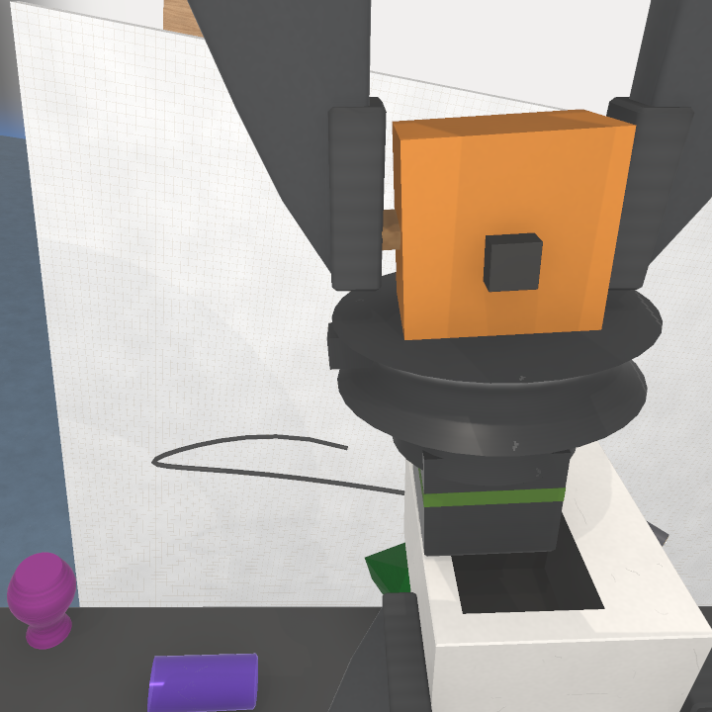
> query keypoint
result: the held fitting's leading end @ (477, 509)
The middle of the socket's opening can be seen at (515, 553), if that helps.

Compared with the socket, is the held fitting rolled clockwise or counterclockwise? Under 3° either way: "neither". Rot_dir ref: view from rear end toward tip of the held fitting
neither

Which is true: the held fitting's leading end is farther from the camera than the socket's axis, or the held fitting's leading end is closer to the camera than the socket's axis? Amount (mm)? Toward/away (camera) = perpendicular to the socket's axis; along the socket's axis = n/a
Farther, 6.2 mm

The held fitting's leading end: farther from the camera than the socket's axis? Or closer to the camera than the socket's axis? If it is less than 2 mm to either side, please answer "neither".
Farther

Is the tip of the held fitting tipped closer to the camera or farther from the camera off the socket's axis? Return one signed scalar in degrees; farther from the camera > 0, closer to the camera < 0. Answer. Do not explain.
-1

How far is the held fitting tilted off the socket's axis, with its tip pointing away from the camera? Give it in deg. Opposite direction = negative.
-1

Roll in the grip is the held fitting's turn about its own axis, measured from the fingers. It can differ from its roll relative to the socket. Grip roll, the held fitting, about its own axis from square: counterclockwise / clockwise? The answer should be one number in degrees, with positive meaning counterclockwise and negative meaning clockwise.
-1

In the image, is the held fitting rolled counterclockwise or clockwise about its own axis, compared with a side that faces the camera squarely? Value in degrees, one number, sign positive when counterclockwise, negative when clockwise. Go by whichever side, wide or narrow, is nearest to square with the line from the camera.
+13

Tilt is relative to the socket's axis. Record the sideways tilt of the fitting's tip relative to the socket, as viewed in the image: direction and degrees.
Right, 2°

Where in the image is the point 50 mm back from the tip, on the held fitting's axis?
(494, 226)

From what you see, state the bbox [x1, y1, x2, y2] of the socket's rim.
[441, 503, 605, 613]

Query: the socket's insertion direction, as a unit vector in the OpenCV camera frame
[0.03, 0.86, 0.51]

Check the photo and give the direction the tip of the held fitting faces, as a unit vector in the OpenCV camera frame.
[0.06, 0.87, 0.49]

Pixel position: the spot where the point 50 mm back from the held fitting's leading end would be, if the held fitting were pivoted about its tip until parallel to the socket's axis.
(509, 228)

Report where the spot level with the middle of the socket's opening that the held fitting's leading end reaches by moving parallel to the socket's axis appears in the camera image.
(476, 516)
